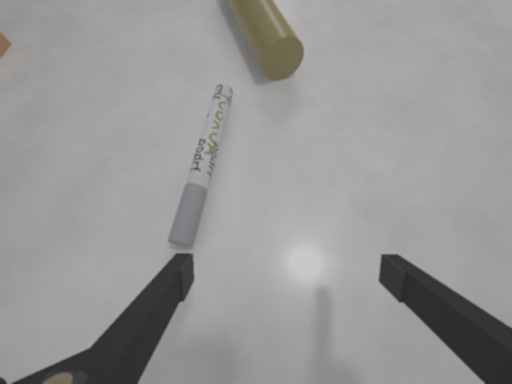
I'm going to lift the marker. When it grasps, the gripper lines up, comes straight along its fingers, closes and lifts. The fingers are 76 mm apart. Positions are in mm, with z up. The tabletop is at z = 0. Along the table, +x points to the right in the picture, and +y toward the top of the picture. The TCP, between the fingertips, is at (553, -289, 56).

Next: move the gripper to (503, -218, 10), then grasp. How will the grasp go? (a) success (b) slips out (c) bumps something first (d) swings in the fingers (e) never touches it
a

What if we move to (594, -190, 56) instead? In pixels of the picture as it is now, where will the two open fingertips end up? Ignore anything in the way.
(281, 94) and (407, 95)

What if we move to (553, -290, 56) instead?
(193, 269) and (380, 270)

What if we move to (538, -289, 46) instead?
(166, 269) and (336, 270)

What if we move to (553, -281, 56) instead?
(196, 246) and (374, 247)
